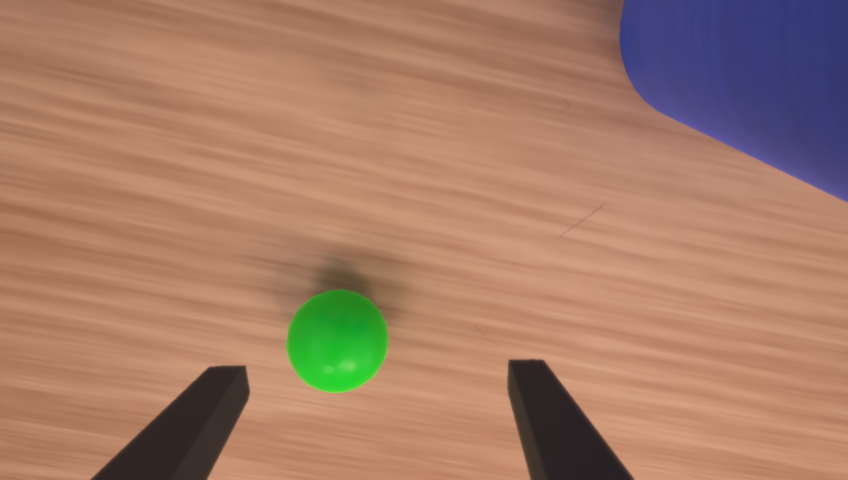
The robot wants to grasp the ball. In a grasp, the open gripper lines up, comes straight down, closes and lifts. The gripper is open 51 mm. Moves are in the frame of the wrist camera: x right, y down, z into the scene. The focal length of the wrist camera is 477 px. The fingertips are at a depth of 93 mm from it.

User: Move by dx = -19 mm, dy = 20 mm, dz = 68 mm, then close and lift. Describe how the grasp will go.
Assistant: It slips out of the fingers as they lift.
